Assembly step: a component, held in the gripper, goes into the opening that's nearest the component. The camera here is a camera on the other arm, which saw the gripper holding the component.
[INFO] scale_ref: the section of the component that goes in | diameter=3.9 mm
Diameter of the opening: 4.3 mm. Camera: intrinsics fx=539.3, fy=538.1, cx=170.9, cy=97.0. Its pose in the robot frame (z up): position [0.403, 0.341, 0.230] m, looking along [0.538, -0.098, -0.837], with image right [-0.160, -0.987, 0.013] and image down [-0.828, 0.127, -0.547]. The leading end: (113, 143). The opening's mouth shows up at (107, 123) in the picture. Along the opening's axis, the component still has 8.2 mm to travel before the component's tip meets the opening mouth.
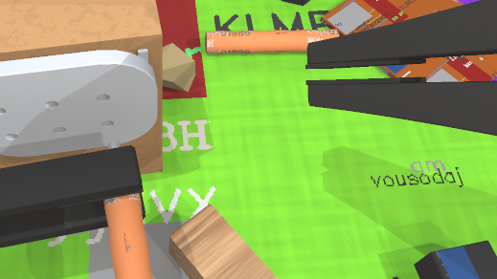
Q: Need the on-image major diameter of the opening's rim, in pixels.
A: 13 px

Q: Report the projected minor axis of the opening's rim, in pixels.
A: 6 px

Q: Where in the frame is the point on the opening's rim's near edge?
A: (107, 120)

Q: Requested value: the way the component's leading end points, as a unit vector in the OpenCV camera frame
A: [-0.19, -0.86, 0.48]

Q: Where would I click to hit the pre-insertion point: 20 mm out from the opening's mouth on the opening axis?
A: (113, 177)

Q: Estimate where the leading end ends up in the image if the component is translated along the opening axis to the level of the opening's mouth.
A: (111, 122)

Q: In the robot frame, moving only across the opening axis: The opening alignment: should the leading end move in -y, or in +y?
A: +y

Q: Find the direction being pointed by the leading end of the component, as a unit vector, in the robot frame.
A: [1.00, 0.03, 0.06]

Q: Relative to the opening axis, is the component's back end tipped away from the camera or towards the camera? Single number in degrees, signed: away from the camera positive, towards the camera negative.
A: 4

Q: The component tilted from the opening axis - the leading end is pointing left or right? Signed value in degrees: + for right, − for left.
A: -2

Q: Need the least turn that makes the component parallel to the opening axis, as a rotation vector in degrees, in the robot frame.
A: [0, 4, -2]
